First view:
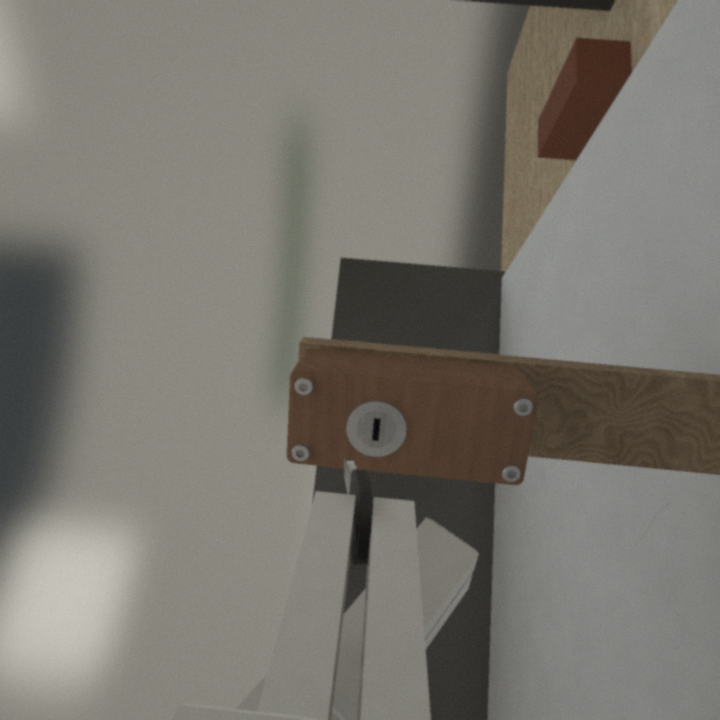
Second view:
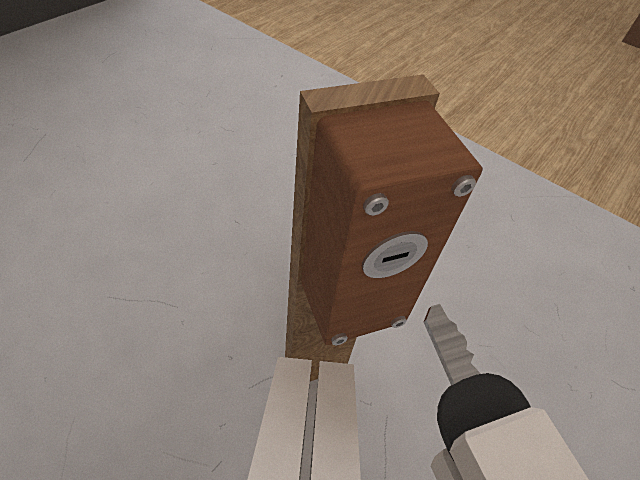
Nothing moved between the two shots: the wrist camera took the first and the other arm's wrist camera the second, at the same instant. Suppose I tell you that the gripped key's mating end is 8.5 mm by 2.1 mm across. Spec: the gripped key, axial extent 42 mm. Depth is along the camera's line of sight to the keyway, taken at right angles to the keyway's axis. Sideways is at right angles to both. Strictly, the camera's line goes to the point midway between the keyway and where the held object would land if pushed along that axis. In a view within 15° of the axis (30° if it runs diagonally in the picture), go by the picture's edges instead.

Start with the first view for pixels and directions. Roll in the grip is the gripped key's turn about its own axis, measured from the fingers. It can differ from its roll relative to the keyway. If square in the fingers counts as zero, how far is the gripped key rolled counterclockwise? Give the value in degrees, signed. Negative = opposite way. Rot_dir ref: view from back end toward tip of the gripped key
0
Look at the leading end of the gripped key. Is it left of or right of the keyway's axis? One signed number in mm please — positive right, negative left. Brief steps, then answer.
Tip at (347, 460), keyway at (376, 429)
Gap along the axis ≈ 22.7 mm
Pushed straight in, it lands at (352, 431)
Its miss has a component of 23.2 px left
Scale that way ≈ 2.76 px/mm
Offset = 23.2 / 2.76 = 8.4 mm
So: -8.4
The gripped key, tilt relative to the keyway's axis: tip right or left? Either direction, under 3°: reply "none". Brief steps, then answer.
Tip at (347, 460)
30 mm back along its center line: (359, 513)
If it were straight, that would be at (338, 512)
The difference has a component of 20.3 px right
At about 3.74 px/mm, that's 20.3 / 3.74 = 5.4 mm
Its back end leans asin(5.4 / 30) = 10° that way, so its tip points left
So: Left
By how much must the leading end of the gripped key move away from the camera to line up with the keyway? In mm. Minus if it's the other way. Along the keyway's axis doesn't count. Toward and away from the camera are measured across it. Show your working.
The first view: tip at (347, 460), keyway at (376, 429)
The second view: tip at (434, 306), keyway at (395, 257)
Let g be the gap along the axis, d the offset away from the first view's camera, and s the offset to the right in the first view
s ≈ -8.4 mm
In the first view it looks 10.5 mm out along the axis: 0.41 g + 0.91 d + 0.05 s = 10.5
In the second view it looks 16.2 mm out along the axis: 0.88 g - 0.23 d + 0.41 s = 16.2
Solving: g = 22.8 mm, d = 1.7 mm
So: -1.7
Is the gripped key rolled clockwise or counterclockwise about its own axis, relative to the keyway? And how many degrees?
0°
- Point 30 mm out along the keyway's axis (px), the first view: (373, 469)
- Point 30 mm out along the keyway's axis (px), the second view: (443, 342)
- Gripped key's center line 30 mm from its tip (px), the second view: (487, 421)
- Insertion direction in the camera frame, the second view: [-0.32, -0.76, 0.56]
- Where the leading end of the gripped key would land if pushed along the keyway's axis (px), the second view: (397, 241)
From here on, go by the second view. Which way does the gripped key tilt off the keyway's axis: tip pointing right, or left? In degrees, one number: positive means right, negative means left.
5
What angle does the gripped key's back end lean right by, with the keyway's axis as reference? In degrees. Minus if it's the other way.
-5
